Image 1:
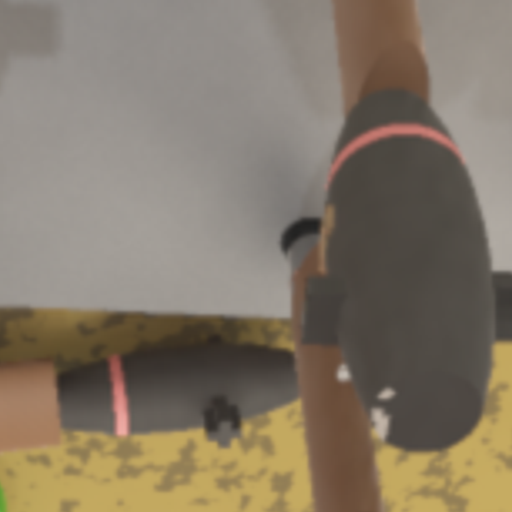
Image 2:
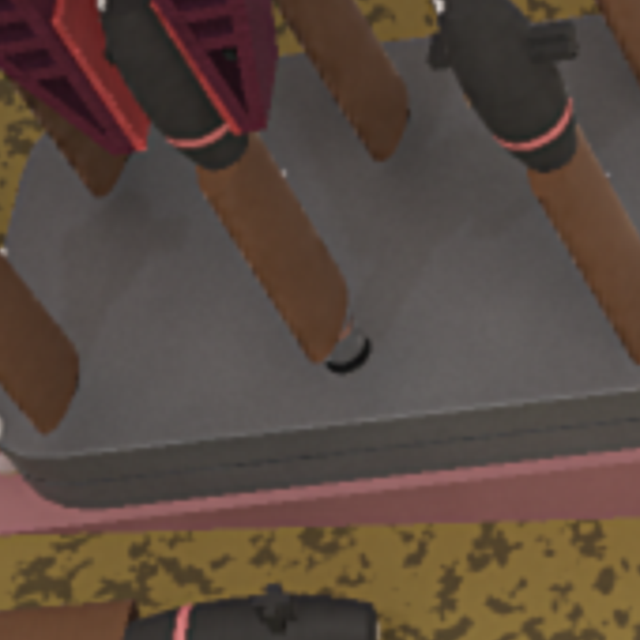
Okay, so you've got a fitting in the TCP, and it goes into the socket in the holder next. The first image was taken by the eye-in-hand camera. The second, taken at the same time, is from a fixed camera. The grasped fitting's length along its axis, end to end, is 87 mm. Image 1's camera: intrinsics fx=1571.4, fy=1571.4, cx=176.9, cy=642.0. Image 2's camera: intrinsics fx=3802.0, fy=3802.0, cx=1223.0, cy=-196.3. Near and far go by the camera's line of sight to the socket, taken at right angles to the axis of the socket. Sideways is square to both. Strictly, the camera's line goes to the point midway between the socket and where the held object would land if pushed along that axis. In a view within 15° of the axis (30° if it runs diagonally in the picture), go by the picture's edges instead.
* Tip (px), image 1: [312, 255]
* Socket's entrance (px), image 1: [309, 241]
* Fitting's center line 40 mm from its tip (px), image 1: [344, 487]
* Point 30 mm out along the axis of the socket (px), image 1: [321, 406]
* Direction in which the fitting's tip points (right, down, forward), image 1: [-0.03, -0.78, 0.63]
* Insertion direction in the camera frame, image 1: [0.01, -0.77, 0.64]
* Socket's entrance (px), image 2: [347, 353]
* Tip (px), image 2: [343, 346]
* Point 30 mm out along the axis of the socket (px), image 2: [270, 241]
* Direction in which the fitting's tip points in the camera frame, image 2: [0.16, 0.64, 0.75]
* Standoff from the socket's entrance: 2.3 mm
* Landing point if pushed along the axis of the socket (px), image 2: [349, 354]
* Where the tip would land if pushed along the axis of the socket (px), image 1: [311, 243]
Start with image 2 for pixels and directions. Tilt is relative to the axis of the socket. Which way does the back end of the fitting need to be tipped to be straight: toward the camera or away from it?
The back end needs to be tipped away from the camera.
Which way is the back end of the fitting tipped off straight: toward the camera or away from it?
The back end is tipped toward the camera.
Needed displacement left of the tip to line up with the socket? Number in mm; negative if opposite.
0.1
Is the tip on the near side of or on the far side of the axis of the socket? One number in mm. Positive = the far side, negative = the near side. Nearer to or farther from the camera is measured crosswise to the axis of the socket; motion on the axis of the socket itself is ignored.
-0.4
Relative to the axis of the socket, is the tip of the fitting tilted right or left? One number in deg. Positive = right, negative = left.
-2
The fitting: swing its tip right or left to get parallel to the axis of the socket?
Right
